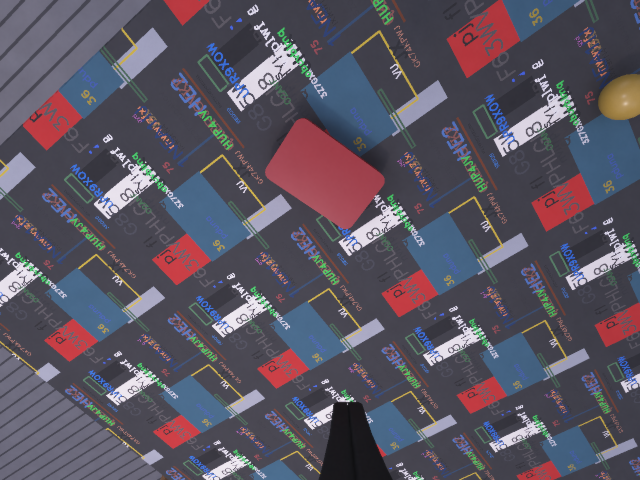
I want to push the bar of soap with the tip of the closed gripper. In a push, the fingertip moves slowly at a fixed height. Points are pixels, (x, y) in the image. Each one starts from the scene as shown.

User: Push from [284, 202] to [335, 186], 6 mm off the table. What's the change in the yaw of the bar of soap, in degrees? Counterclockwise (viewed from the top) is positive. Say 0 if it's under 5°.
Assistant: 30

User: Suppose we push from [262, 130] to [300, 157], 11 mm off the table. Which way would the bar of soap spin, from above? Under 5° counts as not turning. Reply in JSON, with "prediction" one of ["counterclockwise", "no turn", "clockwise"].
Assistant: {"prediction": "no turn"}

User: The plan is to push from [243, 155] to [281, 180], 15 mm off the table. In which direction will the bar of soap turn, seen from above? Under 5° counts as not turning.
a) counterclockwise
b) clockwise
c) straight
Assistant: a

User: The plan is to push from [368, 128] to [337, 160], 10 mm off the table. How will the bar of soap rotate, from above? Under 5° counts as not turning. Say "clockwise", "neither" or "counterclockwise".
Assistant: neither

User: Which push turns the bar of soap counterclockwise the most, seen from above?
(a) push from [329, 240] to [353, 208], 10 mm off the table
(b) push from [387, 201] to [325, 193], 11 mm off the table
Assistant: (a)
